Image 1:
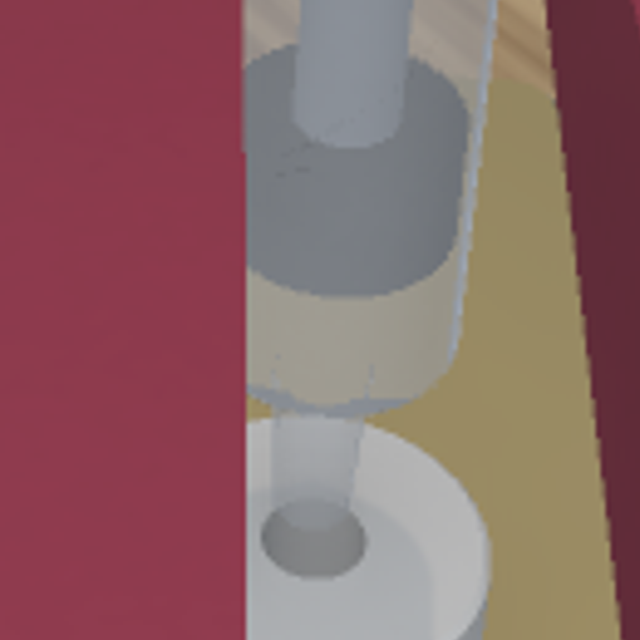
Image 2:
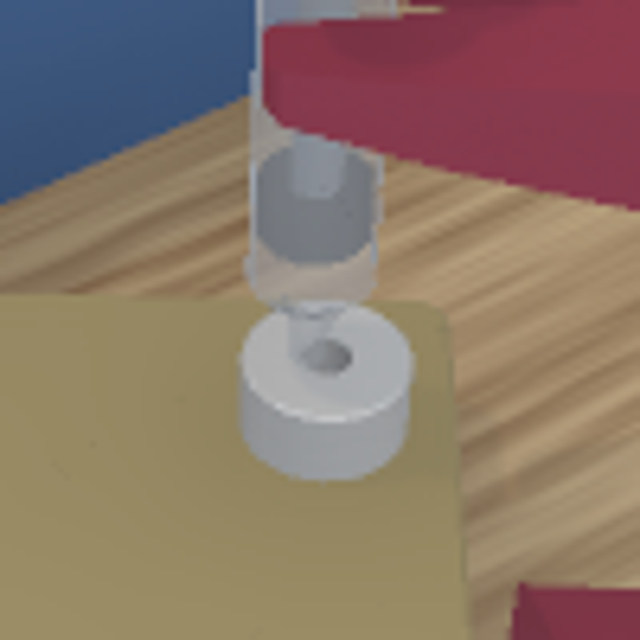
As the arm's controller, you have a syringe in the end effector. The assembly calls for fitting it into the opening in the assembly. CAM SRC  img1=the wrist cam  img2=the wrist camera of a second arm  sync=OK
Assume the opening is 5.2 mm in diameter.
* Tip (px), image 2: [306, 354]
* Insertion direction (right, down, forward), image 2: [0.02, 0.70, 0.72]

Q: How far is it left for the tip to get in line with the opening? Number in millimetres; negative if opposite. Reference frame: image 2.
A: -2.1

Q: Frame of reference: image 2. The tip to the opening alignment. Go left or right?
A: Right
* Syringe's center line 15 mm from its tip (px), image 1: [332, 263]
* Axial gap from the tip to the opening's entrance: 0.4 mm
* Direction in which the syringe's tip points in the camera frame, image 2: [0.02, 0.70, 0.72]
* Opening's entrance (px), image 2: [327, 356]
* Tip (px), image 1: [311, 500]
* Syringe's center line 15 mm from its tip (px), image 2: [312, 247]
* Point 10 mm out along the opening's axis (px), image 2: [331, 286]
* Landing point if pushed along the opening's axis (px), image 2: [306, 357]
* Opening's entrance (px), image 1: [313, 538]
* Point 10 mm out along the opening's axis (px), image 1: [328, 381]
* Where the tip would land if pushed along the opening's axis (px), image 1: [310, 506]
